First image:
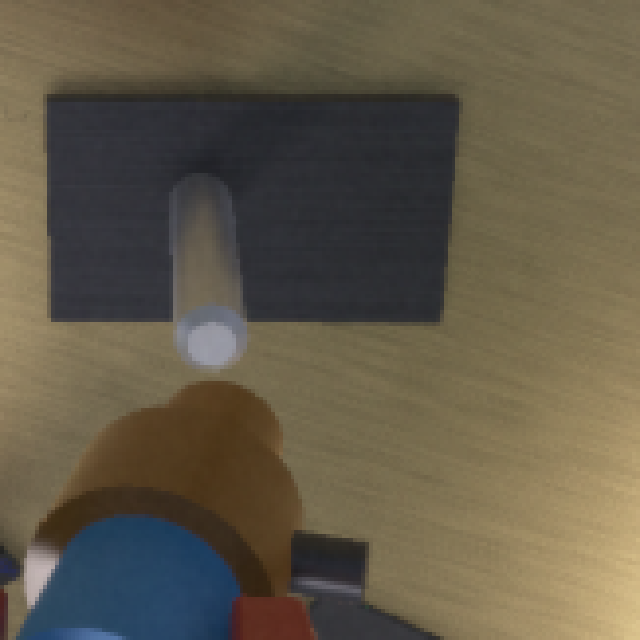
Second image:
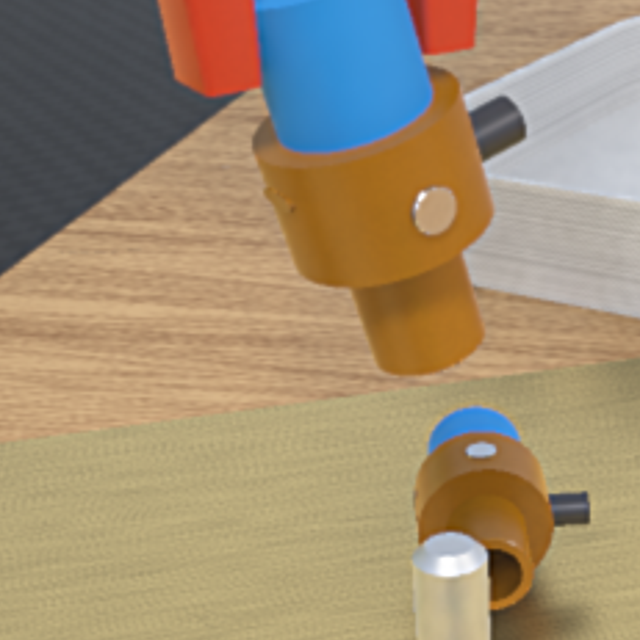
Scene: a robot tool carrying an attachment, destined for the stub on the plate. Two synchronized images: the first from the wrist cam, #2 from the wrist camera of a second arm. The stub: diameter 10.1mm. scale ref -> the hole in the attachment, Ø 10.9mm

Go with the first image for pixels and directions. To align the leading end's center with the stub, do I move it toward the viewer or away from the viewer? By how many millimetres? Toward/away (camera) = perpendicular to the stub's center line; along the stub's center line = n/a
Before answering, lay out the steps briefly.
The first image: leading end at (221, 435), stub at (211, 344)
The second image: leading end at (430, 344), stub at (449, 544)
Let g be the gap along the axis, d the offset away from the first image's camera, and s the offset to the right in the first image
s ≈ 0.3 mm
In the first image it looks 10.7 mm out along the axis: 0.46 g + 0.89 d = 10.7
In the second image it looks 25.6 mm out along the axis: 0.87 g - 0.4 d + 0.29 s = 25.6
Solving: g = 28.2 mm, d = -2.5 mm
=> 2.5 mm away
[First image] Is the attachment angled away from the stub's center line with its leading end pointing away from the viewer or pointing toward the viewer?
away
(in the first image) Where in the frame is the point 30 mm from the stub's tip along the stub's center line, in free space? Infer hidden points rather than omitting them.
(220, 461)
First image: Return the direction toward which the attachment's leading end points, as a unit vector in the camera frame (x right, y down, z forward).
[0.27, -0.37, 0.89]
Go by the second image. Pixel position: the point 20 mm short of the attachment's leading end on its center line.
(386, 208)
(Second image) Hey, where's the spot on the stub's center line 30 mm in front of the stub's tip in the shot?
(439, 338)
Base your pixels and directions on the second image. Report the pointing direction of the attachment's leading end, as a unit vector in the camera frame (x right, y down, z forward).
[0.26, 0.79, 0.55]
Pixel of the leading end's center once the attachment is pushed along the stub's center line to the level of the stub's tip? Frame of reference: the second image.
(439, 537)
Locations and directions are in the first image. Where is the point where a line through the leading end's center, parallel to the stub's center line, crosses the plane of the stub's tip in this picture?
(212, 327)
